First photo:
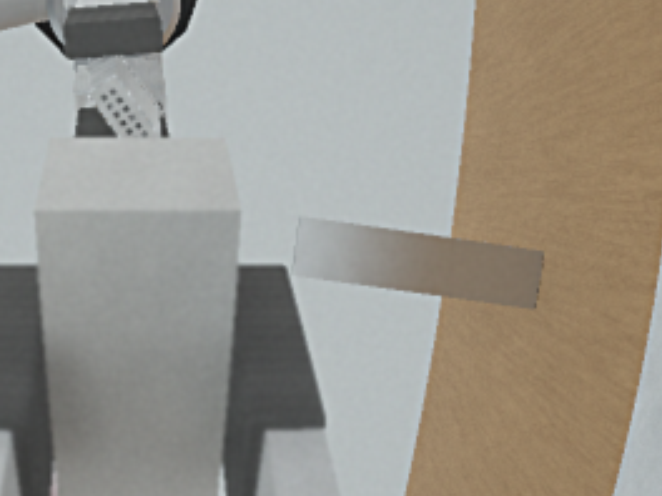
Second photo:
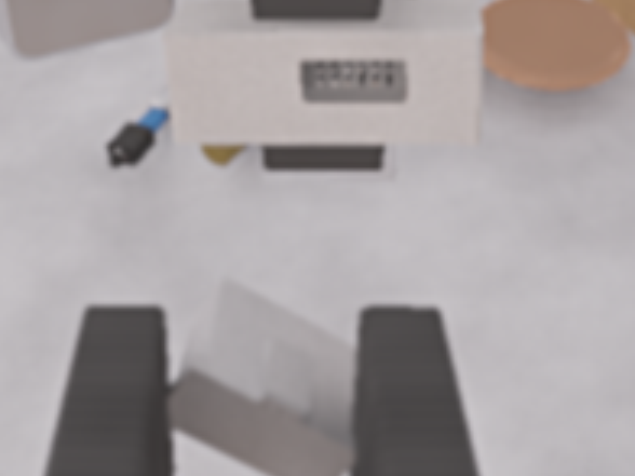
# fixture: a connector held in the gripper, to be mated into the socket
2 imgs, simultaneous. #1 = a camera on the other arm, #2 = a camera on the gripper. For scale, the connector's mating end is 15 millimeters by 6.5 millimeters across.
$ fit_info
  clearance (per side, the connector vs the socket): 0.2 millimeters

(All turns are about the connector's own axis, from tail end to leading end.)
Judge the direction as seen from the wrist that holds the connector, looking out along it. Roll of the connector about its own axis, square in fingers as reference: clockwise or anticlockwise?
clockwise
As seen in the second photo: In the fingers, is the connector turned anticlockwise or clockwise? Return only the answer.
clockwise
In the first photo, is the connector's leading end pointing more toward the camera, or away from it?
toward
